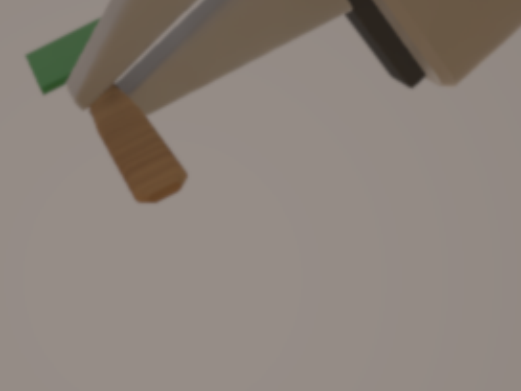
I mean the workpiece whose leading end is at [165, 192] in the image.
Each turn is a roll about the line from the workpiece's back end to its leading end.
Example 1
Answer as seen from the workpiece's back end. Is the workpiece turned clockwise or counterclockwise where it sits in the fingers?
Counterclockwise
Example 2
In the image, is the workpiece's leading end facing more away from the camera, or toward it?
Toward
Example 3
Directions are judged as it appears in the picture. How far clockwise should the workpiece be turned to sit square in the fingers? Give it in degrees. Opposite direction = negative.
-18
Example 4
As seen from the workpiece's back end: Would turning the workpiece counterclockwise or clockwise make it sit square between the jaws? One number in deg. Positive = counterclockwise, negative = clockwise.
-18
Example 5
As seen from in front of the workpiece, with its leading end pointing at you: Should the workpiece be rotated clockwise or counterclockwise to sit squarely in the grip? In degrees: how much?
Counterclockwise, 18 deg
